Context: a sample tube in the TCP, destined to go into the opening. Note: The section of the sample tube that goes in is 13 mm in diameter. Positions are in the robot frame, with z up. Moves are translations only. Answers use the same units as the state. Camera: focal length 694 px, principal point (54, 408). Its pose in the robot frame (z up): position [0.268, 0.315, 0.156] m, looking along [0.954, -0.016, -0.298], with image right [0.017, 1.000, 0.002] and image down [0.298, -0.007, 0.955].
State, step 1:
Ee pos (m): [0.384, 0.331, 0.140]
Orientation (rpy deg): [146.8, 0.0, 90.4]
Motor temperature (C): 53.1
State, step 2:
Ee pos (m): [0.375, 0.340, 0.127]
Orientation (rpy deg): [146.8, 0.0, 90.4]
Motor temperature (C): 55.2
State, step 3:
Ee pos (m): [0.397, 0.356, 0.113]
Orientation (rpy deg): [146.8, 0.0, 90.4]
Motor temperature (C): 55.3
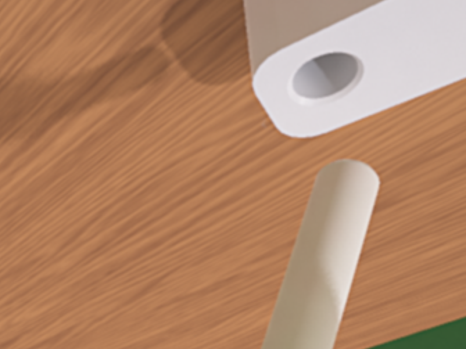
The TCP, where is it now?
[0.397, 0.356, 0.113]
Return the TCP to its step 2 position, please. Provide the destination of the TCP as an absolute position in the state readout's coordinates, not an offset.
[0.375, 0.340, 0.127]
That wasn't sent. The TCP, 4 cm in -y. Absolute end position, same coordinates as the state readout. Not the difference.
[0.397, 0.316, 0.113]
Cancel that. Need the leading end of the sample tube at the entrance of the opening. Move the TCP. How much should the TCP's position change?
[0.004, 0.000, -0.030]
